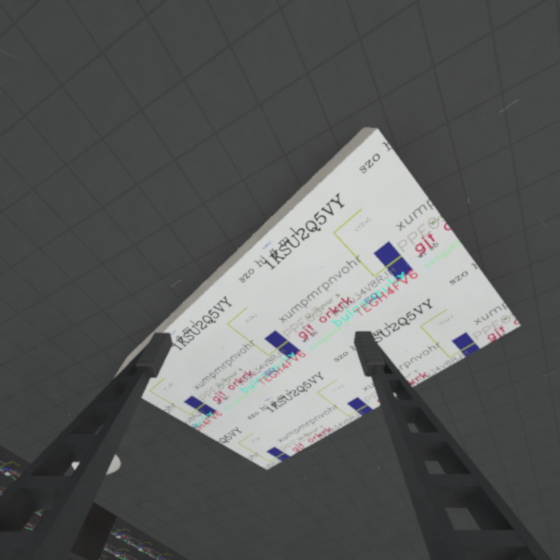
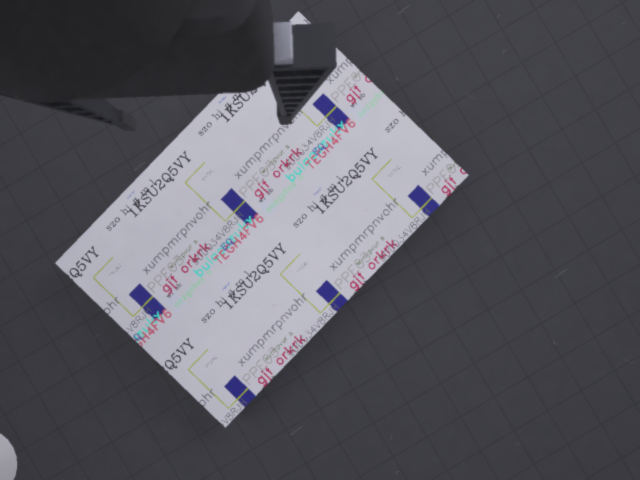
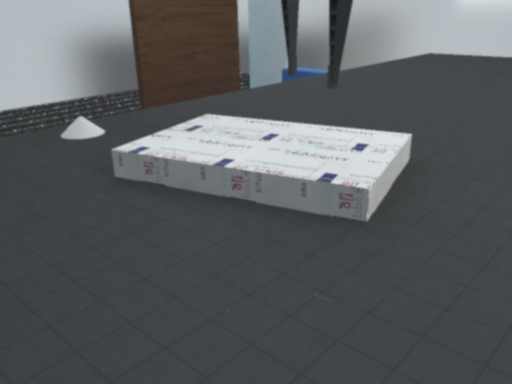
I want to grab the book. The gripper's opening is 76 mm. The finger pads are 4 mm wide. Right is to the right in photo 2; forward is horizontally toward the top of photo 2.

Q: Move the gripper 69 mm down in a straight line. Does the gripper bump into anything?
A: Yes.
